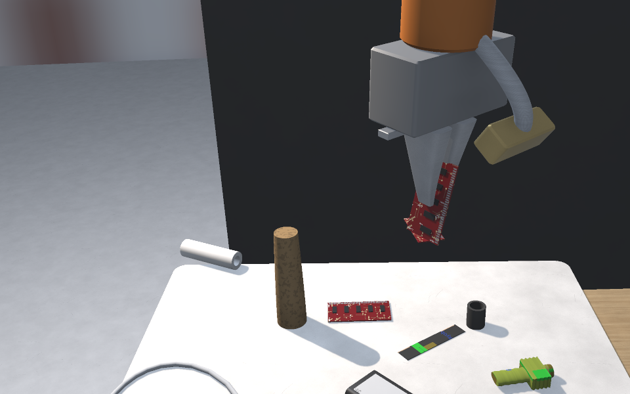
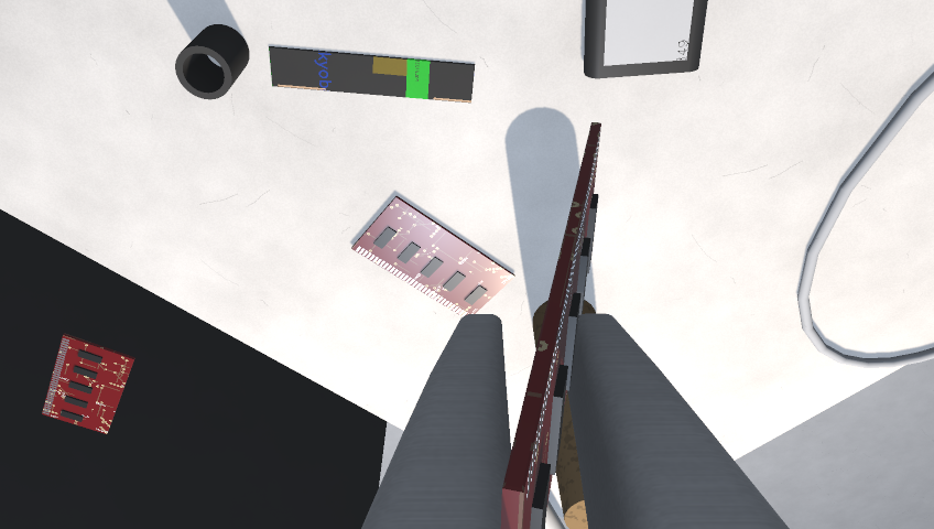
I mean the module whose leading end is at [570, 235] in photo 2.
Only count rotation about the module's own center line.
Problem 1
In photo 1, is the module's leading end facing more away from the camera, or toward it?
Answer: toward
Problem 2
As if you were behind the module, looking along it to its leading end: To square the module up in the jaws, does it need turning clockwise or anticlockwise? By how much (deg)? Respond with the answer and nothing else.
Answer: 14 deg clockwise
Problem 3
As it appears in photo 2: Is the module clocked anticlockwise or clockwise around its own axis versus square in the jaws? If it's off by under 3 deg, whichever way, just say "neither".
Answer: clockwise
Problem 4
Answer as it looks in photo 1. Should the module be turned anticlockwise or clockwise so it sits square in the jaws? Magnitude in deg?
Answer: 14 deg anticlockwise
